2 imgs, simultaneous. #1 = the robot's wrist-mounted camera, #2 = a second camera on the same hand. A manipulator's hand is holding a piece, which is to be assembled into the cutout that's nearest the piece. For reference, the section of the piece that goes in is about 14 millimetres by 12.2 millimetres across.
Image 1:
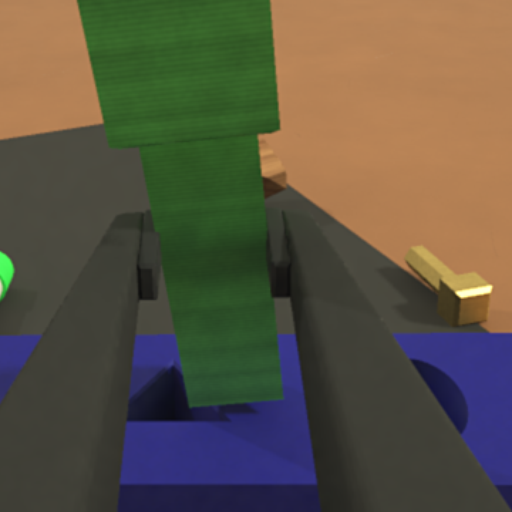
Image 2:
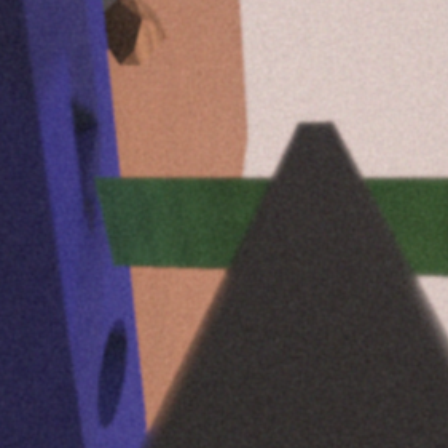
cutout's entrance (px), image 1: (169, 399)
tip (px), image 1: (235, 381)
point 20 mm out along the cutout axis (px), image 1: (165, 285)
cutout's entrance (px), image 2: (86, 144)
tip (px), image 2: (116, 210)
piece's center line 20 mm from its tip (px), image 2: (245, 211)
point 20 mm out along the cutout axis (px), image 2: (227, 142)
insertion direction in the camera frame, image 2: [-1.00, 0.02, 0.03]
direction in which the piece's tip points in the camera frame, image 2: [-0.95, 0.01, 0.30]
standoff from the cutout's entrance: 3.4 mm
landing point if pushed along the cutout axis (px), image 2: (93, 210)
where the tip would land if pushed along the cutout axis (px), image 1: (235, 400)
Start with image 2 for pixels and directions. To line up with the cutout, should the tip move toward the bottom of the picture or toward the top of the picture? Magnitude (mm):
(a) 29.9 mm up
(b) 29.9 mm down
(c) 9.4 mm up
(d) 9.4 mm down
c
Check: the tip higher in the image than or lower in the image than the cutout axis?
lower
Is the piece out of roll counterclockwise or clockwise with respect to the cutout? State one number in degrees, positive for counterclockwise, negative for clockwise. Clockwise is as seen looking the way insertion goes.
1
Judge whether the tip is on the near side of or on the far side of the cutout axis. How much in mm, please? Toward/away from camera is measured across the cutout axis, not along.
3.6 mm to the far side
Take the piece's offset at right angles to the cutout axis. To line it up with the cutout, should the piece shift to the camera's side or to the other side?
the camera's side
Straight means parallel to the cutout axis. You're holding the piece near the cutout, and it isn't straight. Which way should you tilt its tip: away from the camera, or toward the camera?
toward
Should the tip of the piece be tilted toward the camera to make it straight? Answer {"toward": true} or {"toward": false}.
{"toward": true}
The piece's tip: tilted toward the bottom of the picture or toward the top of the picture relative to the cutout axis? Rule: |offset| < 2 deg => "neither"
neither
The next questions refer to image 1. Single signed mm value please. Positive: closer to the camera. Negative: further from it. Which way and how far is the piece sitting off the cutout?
0.7
